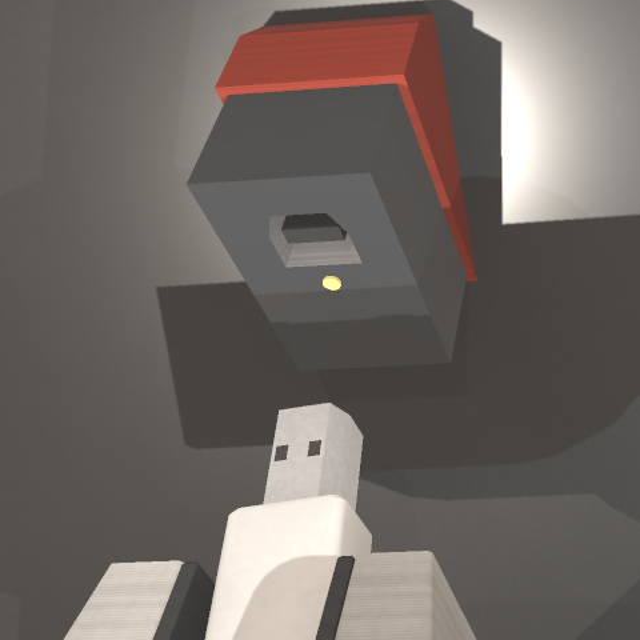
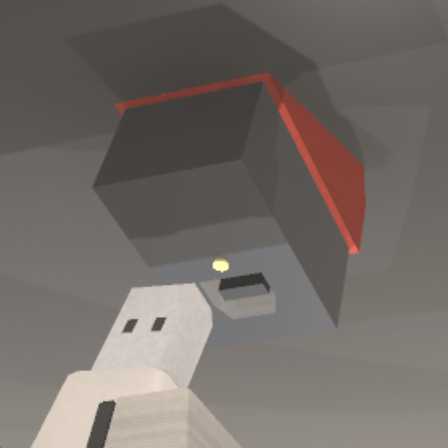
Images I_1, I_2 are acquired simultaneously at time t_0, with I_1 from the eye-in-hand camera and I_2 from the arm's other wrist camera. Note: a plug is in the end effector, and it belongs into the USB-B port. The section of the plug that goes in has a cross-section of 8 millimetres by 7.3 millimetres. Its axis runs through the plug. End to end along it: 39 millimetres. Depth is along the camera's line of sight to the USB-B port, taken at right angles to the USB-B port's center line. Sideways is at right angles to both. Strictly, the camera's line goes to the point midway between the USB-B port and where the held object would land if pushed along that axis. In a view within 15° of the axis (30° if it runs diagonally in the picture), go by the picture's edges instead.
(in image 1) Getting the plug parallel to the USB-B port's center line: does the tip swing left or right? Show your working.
Tip at (317, 422)
20 mm back along its center line: (292, 596)
If it were straight, that would be at (268, 596)
The difference has a component of 23.8 px right
At about 10.63 px/mm, that's 23.8 / 10.63 = 2.2 mm
Its tail end leans asin(2.2 / 20) = 6° that way, so its tip points left
Answer: right
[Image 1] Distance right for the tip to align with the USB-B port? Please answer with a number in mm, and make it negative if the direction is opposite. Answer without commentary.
-6.1
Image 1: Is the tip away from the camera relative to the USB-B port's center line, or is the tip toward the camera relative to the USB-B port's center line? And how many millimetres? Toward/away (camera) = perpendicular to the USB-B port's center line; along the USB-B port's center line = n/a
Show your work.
Image 1: tip at (317, 422), USB-B port at (311, 240)
Image 2: tip at (178, 305), USB-B port at (242, 297)
Let g be the gap along the axis, d the offset away from image 1's camera, and s the offset to the right in image 1
s ≈ 6.1 mm
In image 1 it looks 19.0 mm out along the axis: 0.77 g + 0.64 d - 0.02 s = 19.0
In image 2 it looks 2.3 mm out along the axis: 0.79 g - 0.61 d + 0.03 s = 2.3
Solving: g = 13.3 mm, d = 13.8 mm
Answer: away, 13.8 mm
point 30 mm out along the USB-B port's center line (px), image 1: (229, 486)
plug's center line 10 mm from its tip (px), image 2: (144, 379)
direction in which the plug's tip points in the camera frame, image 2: [0.15, -0.64, 0.75]
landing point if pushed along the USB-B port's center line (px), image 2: (204, 218)
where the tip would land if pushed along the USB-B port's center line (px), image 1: (343, 327)
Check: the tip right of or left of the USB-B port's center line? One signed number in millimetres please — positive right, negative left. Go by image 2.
-7.2
